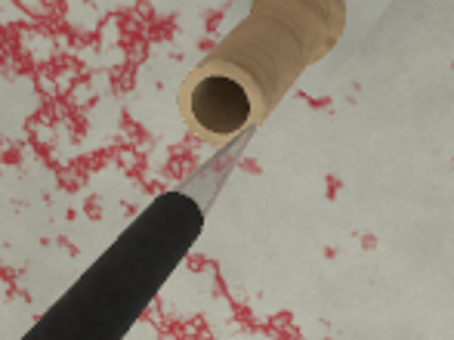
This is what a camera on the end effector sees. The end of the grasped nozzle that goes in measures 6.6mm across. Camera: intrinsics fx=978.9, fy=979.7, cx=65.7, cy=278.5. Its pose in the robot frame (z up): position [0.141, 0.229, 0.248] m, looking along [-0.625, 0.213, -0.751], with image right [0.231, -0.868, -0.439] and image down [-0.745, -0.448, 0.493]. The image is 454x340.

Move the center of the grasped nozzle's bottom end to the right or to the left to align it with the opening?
left
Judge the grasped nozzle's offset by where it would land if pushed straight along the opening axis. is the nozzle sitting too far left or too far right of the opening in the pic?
too far right
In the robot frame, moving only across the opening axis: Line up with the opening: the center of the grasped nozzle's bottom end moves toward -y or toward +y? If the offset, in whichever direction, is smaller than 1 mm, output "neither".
+y
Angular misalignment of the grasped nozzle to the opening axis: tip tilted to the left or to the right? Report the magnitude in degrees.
left, 4.5 deg
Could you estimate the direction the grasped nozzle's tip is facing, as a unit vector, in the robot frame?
[-0.18, 0.03, -0.98]
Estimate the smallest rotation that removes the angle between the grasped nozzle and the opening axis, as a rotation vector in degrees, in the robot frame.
[-2, -10, 0]
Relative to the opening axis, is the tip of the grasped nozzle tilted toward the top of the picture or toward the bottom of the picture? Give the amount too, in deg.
down, 9.6 deg
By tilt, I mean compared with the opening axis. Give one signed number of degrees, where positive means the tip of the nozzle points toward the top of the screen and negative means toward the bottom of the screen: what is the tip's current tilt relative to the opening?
-9.6
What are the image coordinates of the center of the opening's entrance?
[219, 105]
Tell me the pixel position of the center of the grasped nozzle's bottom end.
[254, 125]
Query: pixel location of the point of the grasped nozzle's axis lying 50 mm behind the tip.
[179, 214]
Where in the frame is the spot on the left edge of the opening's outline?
[190, 99]
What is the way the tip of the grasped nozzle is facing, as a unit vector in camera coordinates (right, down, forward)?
[0.36, -0.36, 0.86]
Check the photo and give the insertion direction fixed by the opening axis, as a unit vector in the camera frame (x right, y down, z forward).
[0.44, -0.49, 0.75]
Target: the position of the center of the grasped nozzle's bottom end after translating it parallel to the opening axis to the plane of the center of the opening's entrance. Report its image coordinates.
[269, 106]
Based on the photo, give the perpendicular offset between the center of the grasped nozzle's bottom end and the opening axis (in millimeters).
9 mm
